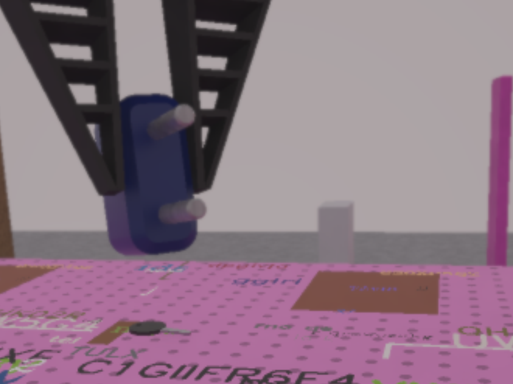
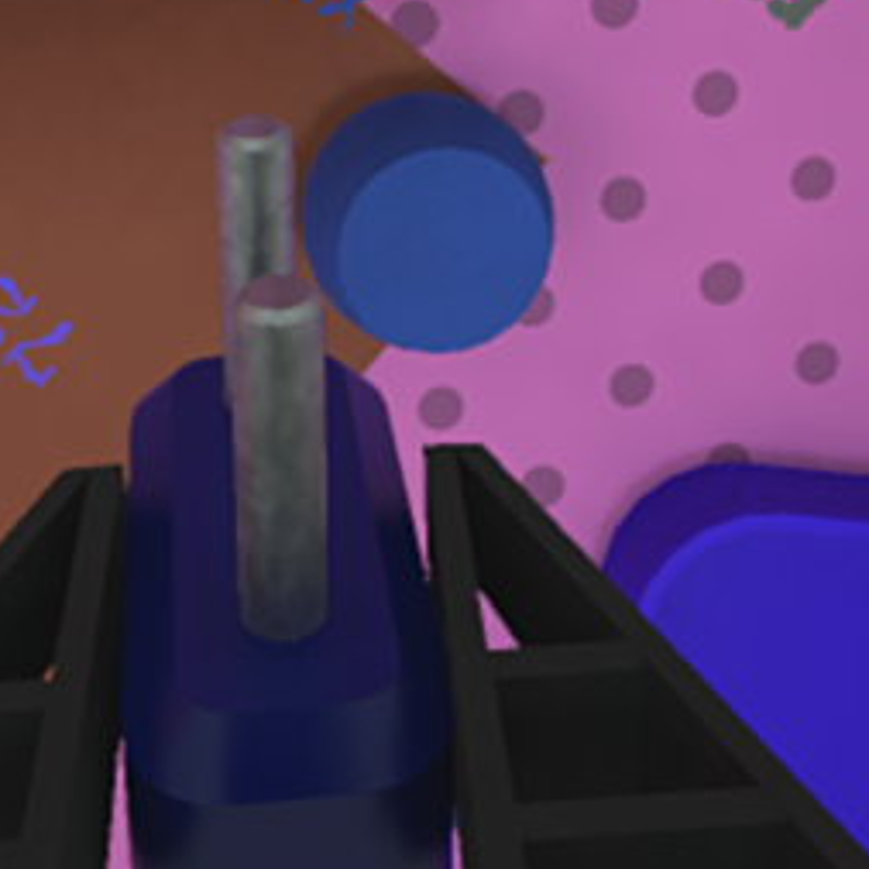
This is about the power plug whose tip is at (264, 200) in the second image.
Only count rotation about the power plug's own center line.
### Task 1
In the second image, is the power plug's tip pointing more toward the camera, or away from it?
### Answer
Toward
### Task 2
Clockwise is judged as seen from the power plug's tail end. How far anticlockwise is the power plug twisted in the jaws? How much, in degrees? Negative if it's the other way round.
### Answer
-4
